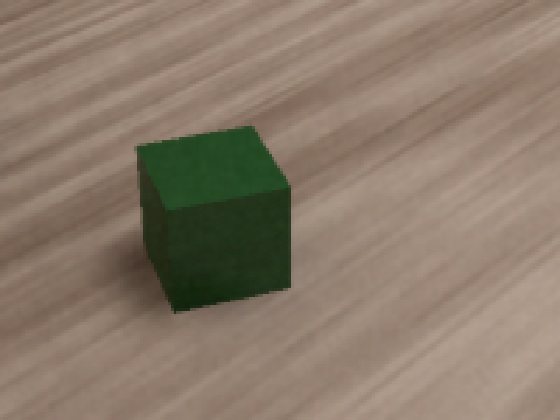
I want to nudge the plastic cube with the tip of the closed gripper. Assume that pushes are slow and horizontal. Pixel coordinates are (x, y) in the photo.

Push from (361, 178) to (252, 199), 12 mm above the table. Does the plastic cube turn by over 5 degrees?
No
